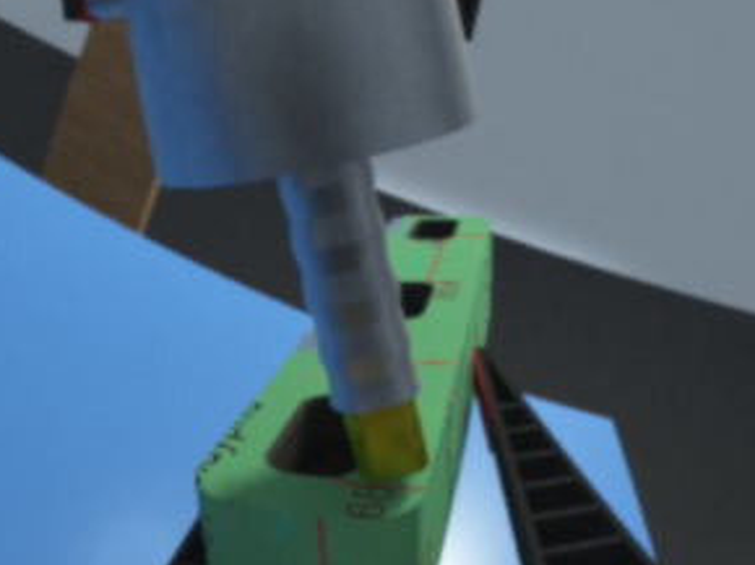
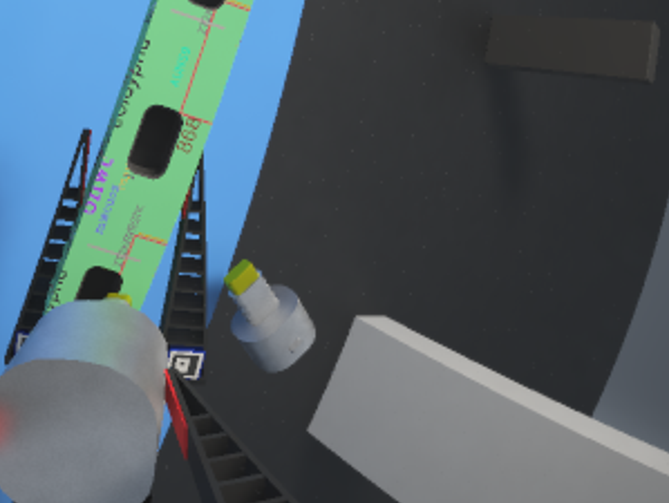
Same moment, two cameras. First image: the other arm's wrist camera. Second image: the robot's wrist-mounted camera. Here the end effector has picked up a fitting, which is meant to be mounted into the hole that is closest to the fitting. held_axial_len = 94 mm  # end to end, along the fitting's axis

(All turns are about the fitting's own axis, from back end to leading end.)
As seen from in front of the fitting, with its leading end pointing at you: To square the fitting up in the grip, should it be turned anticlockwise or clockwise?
clockwise
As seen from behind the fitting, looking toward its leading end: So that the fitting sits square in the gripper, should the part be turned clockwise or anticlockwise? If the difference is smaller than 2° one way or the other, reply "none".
anticlockwise
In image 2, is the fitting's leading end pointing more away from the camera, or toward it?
away
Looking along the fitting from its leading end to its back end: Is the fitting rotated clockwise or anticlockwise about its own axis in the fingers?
anticlockwise
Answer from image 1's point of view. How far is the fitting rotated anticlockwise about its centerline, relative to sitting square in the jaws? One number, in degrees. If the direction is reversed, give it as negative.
-5
